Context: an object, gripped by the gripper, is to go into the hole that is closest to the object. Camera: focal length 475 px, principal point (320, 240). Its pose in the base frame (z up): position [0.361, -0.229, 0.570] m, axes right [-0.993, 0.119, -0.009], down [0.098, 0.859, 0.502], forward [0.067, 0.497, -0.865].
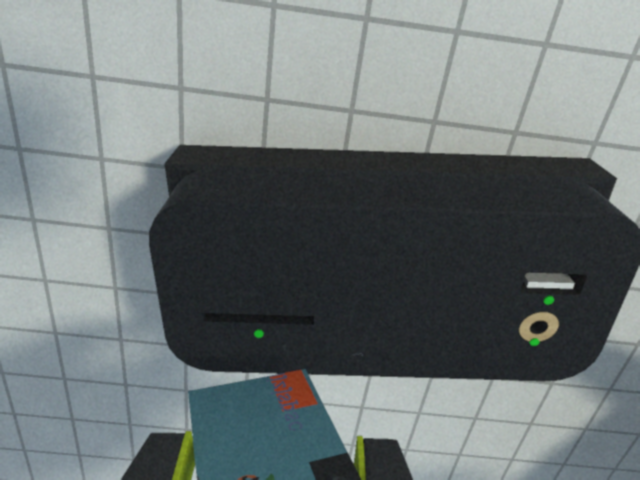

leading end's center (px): (248, 383)
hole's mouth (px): (258, 318)
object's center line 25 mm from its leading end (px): (276, 476)
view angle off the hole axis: 40°
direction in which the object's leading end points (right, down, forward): [-0.31, -0.31, 0.90]
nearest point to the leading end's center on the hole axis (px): (251, 356)
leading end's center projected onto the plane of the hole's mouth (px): (256, 344)
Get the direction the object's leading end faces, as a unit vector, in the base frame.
[0.34, 0.14, -0.93]
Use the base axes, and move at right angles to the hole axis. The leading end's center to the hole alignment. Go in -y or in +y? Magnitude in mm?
-y, 7.1 mm
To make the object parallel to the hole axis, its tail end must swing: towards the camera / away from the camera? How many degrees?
away, 15°
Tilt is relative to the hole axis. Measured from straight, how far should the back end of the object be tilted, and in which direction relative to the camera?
15°, away from the camera
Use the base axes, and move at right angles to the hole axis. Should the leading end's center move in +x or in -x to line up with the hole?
-x
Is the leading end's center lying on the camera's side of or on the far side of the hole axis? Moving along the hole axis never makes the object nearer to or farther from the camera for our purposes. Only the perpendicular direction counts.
far side
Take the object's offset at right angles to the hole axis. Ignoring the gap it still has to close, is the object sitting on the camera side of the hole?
No
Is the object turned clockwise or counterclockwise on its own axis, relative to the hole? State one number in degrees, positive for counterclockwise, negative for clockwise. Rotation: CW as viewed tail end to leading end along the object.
0
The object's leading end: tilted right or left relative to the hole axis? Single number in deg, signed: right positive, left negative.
-16
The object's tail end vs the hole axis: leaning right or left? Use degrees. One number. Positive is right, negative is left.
16
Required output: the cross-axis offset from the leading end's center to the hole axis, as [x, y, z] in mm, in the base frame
[-1.9, -7.1, 0.0]
